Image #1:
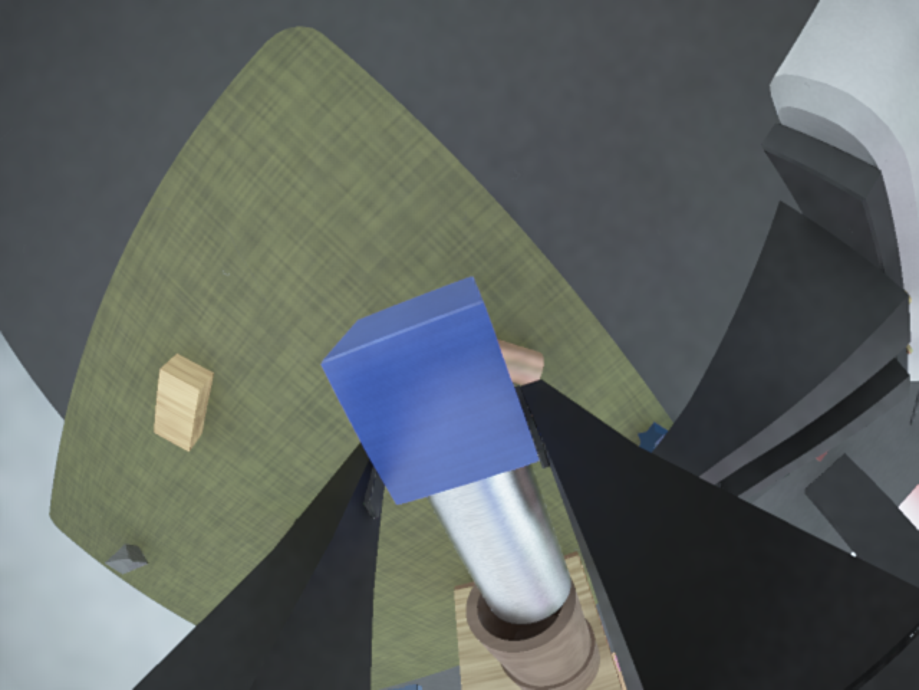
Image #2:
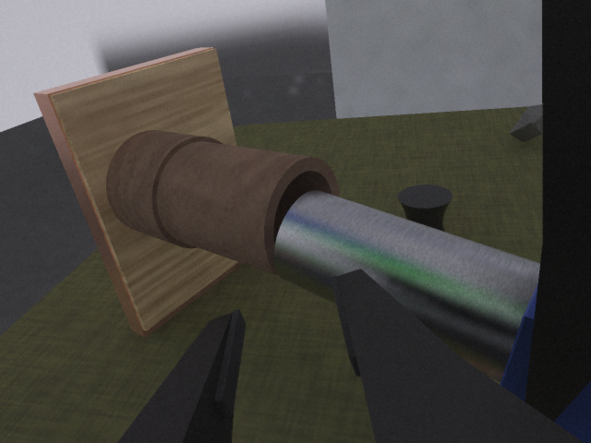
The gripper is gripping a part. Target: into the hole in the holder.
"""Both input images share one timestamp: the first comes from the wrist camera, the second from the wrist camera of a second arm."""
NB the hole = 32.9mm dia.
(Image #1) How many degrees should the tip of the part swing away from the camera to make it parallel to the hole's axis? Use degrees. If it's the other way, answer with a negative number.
+7.4

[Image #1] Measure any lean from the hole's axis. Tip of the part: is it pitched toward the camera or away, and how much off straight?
Toward, 7.4°

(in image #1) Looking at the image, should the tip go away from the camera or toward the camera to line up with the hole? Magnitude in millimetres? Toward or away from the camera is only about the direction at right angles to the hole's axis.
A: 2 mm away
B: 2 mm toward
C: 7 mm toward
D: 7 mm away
B

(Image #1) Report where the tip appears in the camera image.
(528, 588)

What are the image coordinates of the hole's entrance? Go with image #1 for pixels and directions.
(519, 601)

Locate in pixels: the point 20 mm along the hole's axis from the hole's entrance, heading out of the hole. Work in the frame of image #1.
(505, 577)

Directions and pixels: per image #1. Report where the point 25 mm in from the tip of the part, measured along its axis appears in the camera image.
(509, 547)

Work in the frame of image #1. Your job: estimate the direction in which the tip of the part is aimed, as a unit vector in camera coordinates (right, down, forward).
[0.35, 0.89, 0.29]

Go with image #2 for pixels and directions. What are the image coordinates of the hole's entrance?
(305, 219)

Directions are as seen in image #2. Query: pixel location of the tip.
(304, 236)

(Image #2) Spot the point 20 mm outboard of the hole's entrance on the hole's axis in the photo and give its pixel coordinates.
(357, 231)

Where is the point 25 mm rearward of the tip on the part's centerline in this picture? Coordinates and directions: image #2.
(371, 262)

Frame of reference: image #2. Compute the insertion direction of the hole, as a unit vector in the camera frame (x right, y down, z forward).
[-0.78, -0.20, 0.59]

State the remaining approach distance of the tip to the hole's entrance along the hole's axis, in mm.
2 mm

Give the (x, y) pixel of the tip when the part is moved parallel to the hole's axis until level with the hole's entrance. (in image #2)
(298, 234)

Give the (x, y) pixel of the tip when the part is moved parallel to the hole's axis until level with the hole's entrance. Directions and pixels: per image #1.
(529, 590)

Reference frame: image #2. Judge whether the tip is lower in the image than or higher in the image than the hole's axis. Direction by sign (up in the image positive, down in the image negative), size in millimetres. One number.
-6
